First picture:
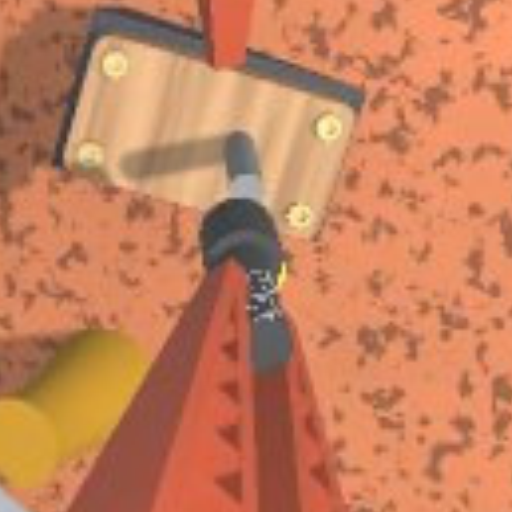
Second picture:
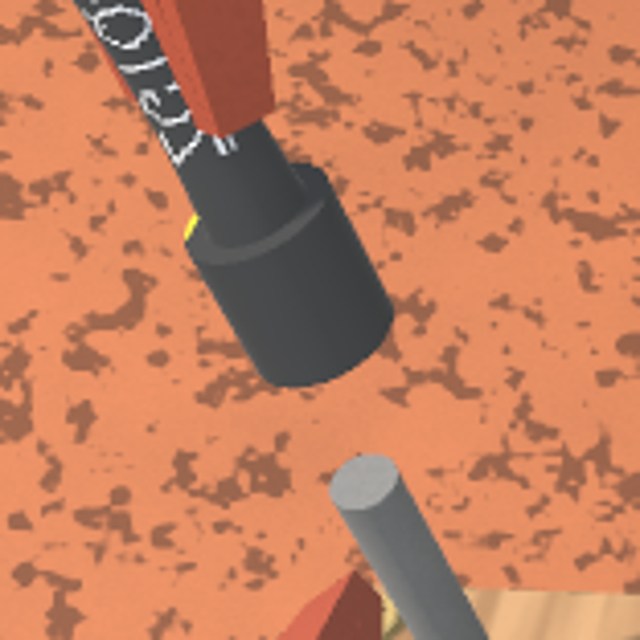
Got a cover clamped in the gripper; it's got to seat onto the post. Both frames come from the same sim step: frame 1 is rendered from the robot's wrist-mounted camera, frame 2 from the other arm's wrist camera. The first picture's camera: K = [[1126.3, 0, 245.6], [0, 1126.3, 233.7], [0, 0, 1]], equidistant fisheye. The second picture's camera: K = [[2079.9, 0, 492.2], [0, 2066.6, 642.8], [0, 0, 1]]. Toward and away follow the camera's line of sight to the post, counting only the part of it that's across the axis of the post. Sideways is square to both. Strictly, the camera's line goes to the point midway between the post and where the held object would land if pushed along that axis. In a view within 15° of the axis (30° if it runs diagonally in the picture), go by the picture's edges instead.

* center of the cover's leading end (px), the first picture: (237, 232)
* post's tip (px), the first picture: (247, 191)
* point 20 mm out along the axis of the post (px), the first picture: (252, 222)
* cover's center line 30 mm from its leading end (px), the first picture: (256, 318)
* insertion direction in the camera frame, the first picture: [-0.04, -0.29, 0.96]
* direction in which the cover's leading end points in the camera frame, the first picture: [-0.10, -0.41, 0.91]
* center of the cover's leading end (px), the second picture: (326, 339)
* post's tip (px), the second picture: (363, 481)
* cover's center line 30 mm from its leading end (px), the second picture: (161, 40)
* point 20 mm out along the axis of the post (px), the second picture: (277, 330)
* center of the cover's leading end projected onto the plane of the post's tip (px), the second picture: (386, 449)
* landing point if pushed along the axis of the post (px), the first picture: (234, 209)
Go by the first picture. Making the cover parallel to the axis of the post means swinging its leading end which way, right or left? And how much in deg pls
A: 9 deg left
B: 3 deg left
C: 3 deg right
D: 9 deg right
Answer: C
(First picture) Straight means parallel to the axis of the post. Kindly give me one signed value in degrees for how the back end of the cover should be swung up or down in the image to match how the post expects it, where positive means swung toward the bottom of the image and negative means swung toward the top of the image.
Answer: -8°
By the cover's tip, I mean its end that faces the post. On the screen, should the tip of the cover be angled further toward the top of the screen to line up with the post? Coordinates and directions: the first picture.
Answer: No
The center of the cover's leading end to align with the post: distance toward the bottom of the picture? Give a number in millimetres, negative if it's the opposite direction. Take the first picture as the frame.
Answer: -3.3
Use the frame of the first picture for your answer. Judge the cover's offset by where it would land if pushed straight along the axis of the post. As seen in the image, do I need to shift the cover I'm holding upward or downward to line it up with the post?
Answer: upward
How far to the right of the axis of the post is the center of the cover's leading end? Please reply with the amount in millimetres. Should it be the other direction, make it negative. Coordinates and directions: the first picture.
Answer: -2.2
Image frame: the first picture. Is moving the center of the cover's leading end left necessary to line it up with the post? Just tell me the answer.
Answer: no
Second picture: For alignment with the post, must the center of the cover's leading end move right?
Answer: no
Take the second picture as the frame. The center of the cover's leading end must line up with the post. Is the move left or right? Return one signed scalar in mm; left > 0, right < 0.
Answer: 3.2
